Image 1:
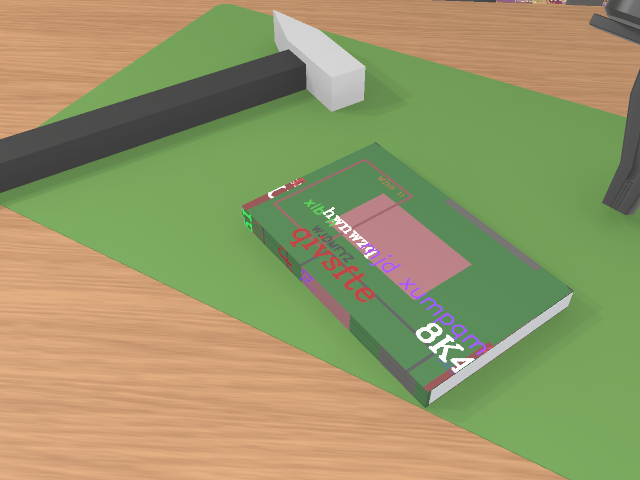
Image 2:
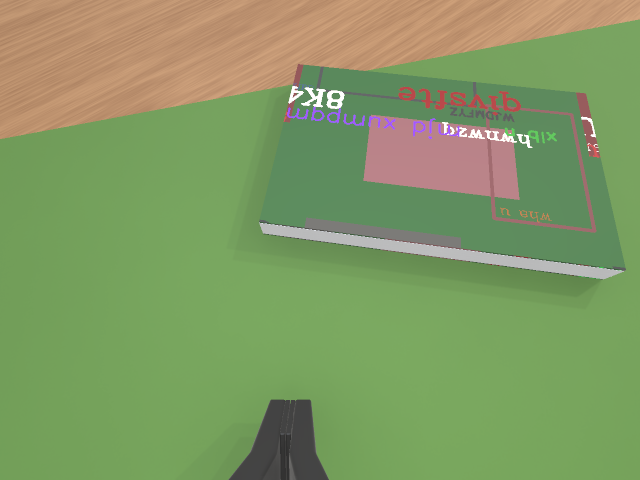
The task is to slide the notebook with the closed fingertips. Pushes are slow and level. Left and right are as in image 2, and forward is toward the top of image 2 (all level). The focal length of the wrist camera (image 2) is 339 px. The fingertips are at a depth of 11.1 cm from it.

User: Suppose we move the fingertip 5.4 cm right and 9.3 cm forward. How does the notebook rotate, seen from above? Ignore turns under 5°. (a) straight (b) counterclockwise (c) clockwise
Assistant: a

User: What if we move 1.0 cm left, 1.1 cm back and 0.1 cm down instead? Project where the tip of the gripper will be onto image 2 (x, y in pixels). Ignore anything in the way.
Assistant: (258, 464)
